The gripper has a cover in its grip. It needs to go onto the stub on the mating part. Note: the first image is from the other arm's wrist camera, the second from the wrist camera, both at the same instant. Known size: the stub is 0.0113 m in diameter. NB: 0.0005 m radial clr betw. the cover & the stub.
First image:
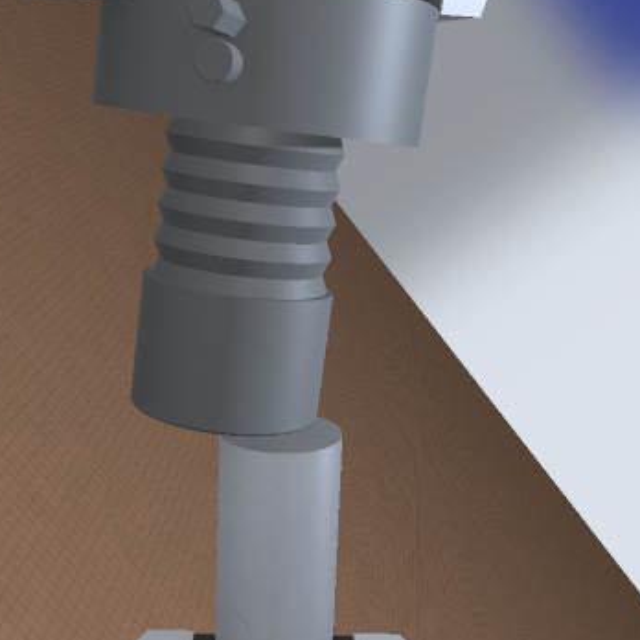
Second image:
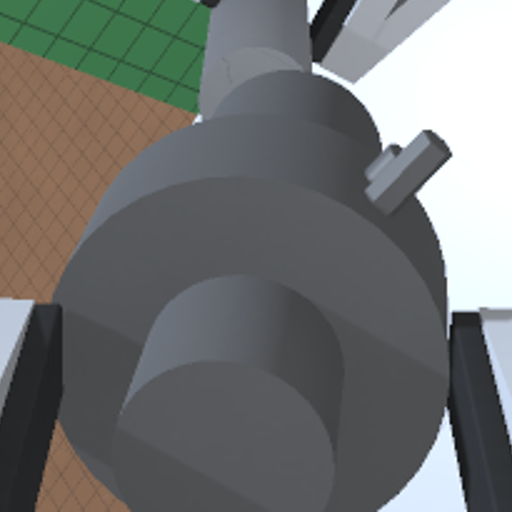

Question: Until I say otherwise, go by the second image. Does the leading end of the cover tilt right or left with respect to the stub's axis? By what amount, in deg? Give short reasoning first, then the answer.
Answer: Leading end at [293, 154]
30 mm back along its center line: [256, 311]
If it were straight, that would be at [298, 313]
The difference has a component of 41.2 px left
At about 13.15 px/mm, that's 41.2 / 13.15 = 3.1 mm
Its tail end leans asin(3.1 / 30) = 6° that way, so its leading end points right
Answer: Right, 6°
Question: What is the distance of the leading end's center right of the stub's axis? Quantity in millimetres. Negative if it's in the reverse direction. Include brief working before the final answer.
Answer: Leading end at [293, 154], stub at [256, 102]
Gap along the axis ≈ 1.3 mm
Pushed straight on, it lands at [292, 148]
Its miss has a component of 36.1 px right
Scale that way ≈ 10.29 px/mm
Offset = 36.1 / 10.29 = 3.5 mm
Answer: 3.5
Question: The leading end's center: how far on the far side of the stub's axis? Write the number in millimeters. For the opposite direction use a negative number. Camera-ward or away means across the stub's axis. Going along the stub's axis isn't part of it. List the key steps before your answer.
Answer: The second image: leading end at [293, 154], stub at [256, 102]
The first image: leading end at [223, 407], stub at [280, 431]
Let g be the gap along the axis, d the offset away from the second image's camera, and s the offset to the right in the second image
s ≈ 3.5 mm
In the second image it looks 4.8 mm out along the axis: 0.36 g + 0.93 d - 0.03 s = 4.8
In the first image it looks 2.1 mm out along the axis: 0.94 g + 0.3 d - 0.17 s = 2.1
Solving: g = 1.4 mm, d = 4.8 mm
Answer: 4.8
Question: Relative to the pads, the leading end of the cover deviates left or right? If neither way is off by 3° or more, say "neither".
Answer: Right
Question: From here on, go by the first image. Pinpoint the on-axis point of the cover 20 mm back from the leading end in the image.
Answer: [249, 194]
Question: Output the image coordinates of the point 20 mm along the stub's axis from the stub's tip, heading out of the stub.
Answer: [288, 214]
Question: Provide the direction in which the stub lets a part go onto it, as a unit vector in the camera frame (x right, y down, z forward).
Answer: [-0.04, 0.97, 0.23]
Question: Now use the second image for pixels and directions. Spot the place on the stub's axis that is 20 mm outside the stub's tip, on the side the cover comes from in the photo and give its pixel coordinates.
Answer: [253, 190]
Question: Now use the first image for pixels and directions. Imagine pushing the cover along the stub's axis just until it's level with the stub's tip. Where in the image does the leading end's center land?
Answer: [223, 420]
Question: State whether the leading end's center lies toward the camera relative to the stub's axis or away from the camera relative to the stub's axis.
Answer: Away
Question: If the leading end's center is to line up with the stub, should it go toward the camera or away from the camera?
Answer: Toward
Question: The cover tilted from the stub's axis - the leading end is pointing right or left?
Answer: Left
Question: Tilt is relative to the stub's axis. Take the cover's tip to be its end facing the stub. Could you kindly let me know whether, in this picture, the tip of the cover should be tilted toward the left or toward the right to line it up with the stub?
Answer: The tip should be tilted toward the right.
